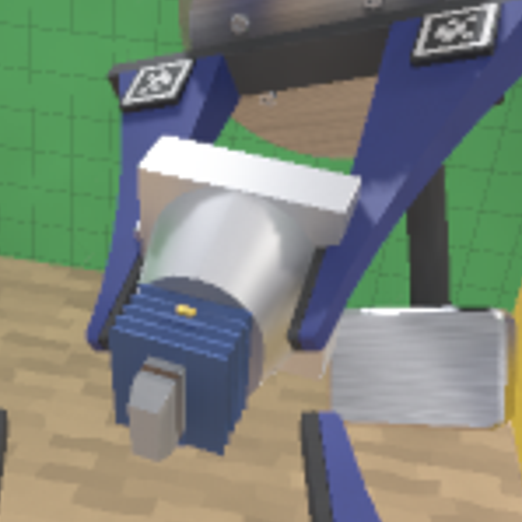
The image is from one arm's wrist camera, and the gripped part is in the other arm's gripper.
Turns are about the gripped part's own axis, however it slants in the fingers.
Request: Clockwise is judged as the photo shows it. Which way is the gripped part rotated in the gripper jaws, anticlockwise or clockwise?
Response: clockwise

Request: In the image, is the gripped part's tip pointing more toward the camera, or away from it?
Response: toward
